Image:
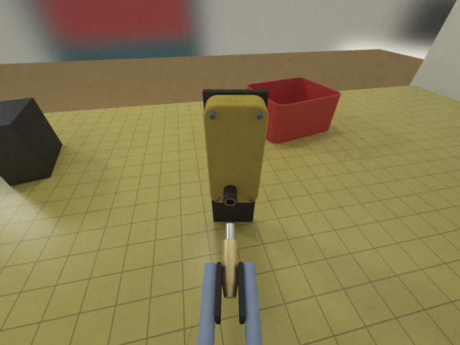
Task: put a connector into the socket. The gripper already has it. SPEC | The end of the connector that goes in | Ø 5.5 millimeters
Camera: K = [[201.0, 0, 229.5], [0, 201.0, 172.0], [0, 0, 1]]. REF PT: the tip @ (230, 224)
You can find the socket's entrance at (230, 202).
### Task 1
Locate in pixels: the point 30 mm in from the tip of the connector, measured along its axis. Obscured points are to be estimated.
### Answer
(229, 279)
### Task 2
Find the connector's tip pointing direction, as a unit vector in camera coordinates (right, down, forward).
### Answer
[0.00, -0.75, 0.66]
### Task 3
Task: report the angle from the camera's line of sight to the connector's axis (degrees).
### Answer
63°
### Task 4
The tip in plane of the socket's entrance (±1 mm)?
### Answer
No
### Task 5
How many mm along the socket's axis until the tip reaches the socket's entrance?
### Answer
20.4 mm
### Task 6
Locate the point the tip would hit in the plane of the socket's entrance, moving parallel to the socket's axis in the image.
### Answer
(230, 198)
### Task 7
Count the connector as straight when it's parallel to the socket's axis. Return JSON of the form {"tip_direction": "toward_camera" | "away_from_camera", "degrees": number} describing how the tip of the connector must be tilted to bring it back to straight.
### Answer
{"tip_direction": "away_from_camera", "degrees": 8}
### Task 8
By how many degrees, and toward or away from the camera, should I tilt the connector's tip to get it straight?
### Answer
8 degrees, away from the camera.
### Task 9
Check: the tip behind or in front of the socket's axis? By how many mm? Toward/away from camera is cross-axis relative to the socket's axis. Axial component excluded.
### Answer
In front, 3.5 mm
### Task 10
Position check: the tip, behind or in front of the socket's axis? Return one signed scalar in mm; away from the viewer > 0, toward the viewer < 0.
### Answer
-3.5
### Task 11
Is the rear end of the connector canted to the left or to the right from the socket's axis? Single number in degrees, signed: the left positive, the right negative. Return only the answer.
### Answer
0
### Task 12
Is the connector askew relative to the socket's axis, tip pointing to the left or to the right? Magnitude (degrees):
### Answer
0°
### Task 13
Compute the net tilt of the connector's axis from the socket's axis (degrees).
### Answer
8°
